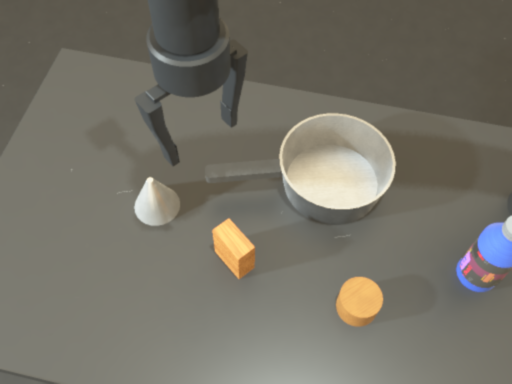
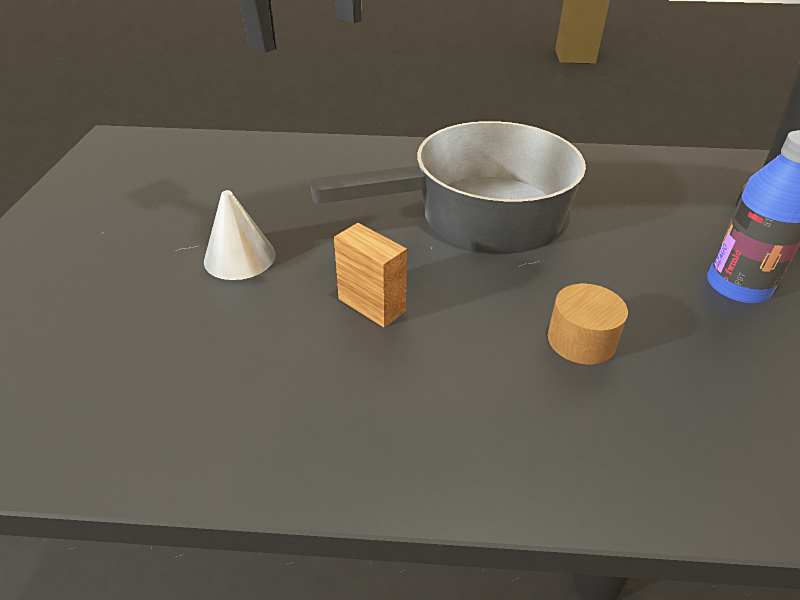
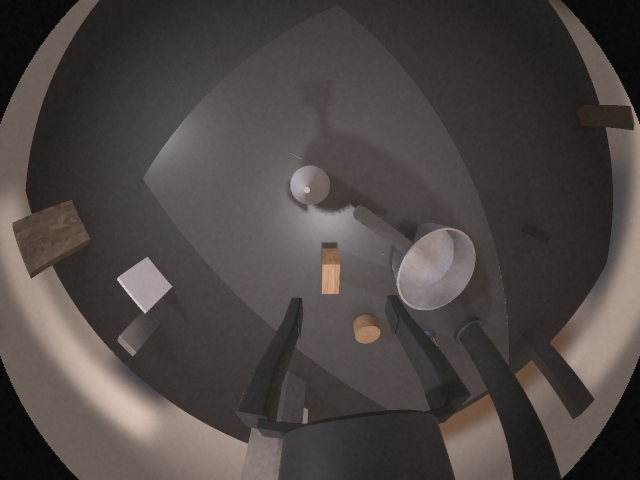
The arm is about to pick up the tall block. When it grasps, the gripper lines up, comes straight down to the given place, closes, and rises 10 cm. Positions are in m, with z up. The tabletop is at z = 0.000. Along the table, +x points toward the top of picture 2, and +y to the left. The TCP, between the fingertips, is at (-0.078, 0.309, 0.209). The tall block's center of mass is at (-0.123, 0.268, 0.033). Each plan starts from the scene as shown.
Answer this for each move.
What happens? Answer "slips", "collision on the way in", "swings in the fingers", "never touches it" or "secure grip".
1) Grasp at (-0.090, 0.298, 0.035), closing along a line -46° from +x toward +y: never touches it
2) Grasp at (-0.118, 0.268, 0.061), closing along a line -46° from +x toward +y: secure grip
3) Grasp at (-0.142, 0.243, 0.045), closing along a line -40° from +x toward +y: secure grip
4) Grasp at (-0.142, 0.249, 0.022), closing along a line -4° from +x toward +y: slips
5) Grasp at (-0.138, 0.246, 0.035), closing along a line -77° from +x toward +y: slips
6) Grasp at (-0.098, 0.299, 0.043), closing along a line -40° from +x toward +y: never touches it
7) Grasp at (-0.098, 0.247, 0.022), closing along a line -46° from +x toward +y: collision on the way in
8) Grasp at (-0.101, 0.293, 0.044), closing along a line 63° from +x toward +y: collision on the way in
